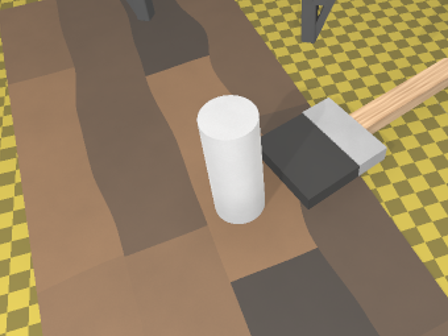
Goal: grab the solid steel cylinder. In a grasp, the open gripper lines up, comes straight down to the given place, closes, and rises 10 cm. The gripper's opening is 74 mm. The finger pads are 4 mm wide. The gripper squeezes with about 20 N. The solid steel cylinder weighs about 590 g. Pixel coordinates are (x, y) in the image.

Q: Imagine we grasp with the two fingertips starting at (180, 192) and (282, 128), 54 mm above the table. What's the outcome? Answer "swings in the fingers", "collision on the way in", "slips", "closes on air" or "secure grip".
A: secure grip
